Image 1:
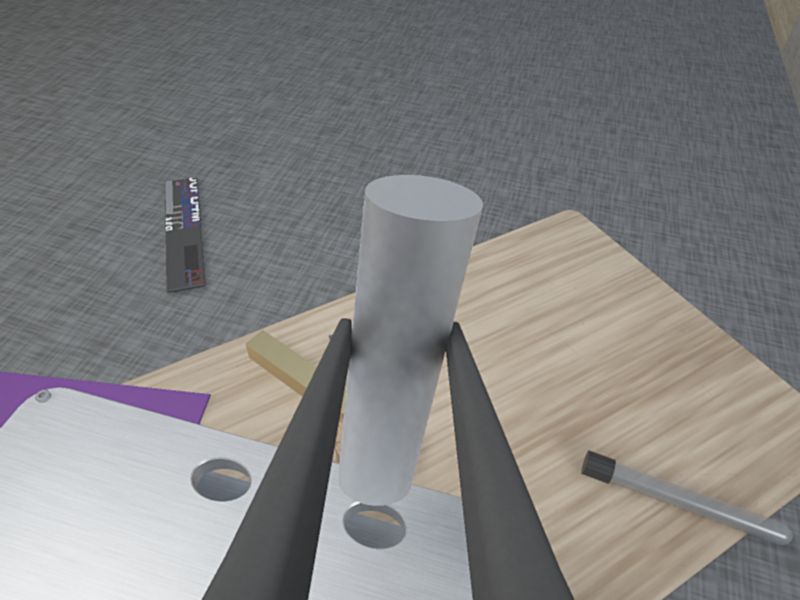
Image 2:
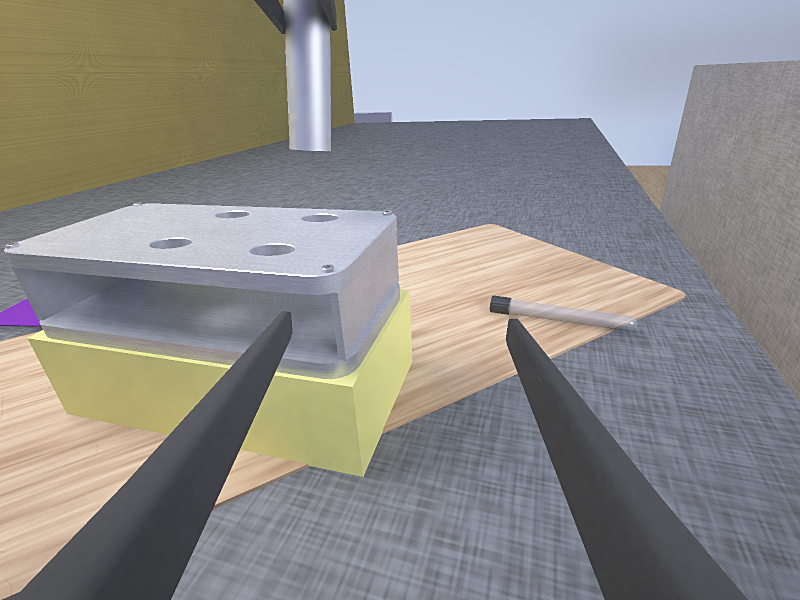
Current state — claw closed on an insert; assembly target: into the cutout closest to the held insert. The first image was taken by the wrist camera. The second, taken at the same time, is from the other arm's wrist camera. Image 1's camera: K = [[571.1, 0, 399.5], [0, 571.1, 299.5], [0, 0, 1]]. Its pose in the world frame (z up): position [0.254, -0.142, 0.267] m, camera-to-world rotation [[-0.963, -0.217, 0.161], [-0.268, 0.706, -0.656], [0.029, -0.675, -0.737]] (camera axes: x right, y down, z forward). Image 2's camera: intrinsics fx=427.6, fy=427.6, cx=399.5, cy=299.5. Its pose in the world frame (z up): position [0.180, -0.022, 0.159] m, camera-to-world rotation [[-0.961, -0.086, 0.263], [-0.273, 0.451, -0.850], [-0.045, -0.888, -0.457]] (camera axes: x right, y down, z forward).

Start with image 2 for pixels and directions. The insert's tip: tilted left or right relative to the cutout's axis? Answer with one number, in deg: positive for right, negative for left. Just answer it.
-6
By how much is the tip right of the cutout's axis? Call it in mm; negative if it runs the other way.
0
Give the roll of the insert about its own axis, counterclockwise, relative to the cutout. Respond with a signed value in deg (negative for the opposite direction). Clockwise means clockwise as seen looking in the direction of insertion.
14
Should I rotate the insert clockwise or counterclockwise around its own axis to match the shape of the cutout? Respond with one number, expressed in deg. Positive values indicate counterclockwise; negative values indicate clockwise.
-14
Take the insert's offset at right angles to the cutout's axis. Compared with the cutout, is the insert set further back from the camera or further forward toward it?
Further forward
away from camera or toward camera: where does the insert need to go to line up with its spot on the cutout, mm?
away from camera, 1 mm
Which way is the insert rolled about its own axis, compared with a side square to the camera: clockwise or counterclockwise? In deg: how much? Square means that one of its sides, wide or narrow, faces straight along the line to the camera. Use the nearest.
13 degrees clockwise
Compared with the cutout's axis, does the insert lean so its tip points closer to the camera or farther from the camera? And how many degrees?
5 degrees closer
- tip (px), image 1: (374, 481)
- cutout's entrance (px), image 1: (374, 523)
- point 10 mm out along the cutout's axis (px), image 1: (374, 509)
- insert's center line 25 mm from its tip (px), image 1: (385, 420)
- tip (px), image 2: (310, 150)
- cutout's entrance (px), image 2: (319, 217)
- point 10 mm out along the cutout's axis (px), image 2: (317, 196)
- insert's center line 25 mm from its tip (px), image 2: (308, 86)
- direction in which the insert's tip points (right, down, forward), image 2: [-0.05, 0.93, 0.36]
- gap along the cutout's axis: 31 mm
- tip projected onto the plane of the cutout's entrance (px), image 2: (319, 218)
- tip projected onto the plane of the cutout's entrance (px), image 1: (375, 529)
